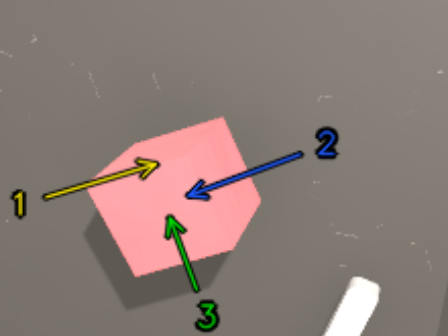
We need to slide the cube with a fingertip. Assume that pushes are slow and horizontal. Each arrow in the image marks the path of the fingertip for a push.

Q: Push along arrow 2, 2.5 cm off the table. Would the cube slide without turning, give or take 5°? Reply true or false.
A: true

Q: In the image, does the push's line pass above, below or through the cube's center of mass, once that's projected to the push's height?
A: Through it

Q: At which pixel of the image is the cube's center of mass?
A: (180, 193)

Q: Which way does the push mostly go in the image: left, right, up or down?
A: left

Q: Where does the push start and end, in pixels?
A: From (300, 154) to (189, 195)
